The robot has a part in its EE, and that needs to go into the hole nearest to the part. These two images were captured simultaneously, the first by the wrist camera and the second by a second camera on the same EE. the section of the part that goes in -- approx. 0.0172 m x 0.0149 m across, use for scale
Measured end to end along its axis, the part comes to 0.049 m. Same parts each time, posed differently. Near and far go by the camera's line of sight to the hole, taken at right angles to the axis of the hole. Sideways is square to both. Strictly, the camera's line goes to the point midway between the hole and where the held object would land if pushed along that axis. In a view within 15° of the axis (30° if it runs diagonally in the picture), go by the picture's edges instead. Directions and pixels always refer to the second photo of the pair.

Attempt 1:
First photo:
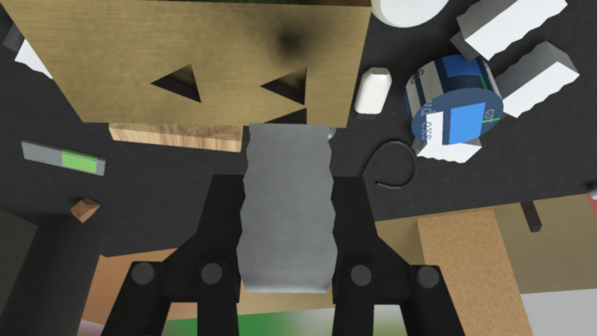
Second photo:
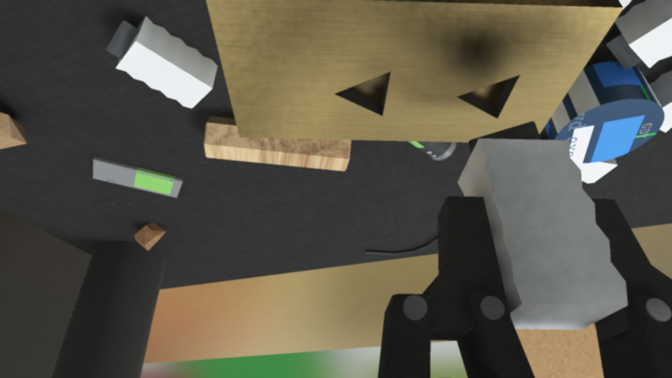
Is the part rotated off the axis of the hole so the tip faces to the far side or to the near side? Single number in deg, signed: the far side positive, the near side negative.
0
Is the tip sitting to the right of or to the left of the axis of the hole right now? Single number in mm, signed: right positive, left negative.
0.0
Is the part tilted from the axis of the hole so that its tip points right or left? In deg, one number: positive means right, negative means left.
0
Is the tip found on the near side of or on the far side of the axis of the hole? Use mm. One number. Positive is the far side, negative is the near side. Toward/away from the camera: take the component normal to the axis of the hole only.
0.0
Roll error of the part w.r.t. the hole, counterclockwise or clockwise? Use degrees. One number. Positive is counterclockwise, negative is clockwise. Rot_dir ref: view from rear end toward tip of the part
0

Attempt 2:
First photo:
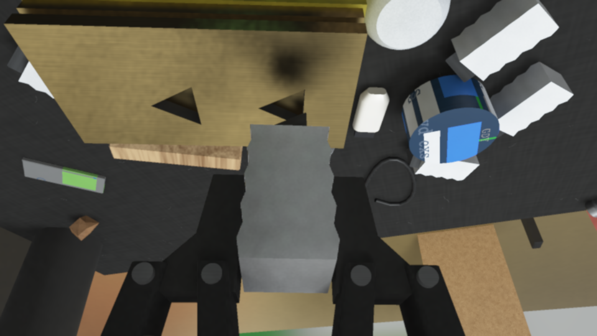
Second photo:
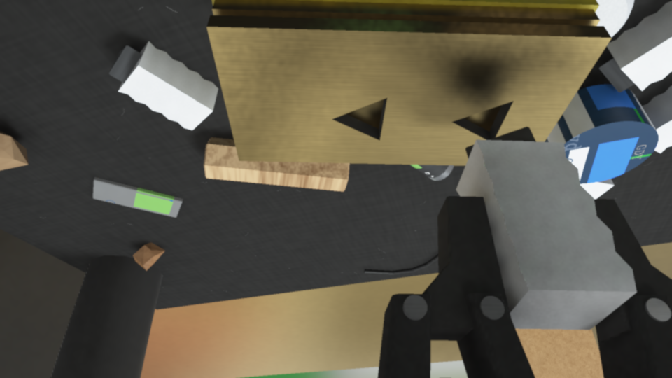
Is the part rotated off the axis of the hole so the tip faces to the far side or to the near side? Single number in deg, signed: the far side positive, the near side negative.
5
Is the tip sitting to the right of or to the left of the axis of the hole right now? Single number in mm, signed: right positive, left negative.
1.6
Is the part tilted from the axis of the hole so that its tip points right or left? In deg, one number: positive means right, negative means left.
-3
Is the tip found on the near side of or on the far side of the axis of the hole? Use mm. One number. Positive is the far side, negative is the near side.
-2.1
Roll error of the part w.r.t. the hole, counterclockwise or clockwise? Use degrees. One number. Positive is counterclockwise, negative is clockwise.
-1

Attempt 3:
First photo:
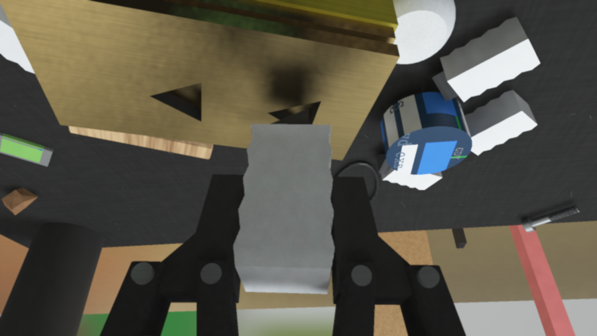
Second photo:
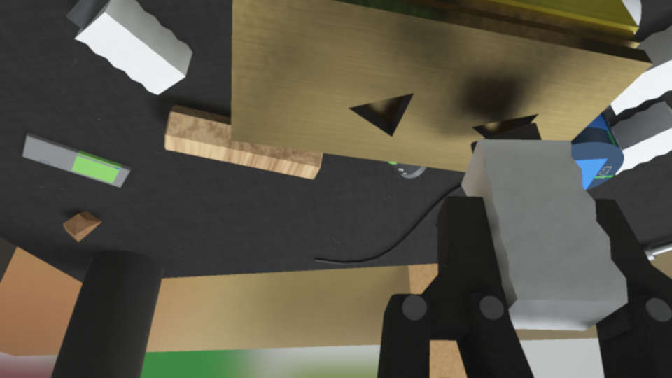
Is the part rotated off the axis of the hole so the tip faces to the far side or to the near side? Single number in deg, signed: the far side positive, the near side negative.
3
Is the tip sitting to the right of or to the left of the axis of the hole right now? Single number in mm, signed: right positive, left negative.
-0.4
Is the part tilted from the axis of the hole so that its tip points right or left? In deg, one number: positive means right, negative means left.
0
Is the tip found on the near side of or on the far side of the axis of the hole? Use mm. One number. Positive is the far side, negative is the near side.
-3.2
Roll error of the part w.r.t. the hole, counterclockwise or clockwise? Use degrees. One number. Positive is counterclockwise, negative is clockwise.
13

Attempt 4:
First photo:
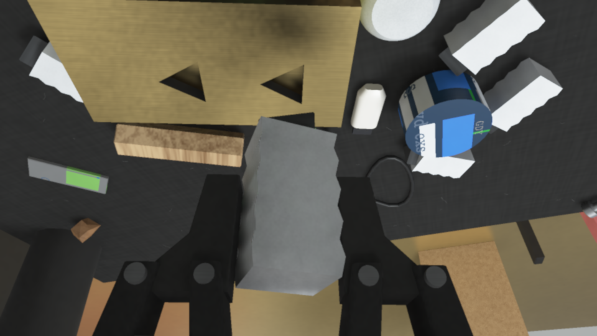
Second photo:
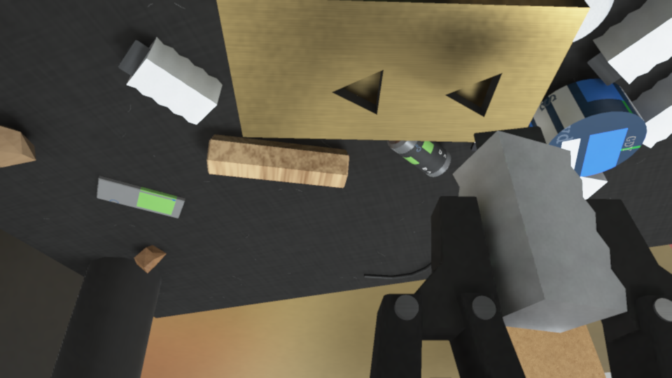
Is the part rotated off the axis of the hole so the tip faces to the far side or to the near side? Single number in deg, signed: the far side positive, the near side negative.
-5
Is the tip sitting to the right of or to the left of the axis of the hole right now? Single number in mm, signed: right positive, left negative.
2.8
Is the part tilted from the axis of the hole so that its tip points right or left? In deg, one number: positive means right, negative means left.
3
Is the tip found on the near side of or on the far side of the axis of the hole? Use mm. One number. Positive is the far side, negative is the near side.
-3.7
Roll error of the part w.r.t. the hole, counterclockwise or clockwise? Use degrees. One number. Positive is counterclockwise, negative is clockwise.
-18
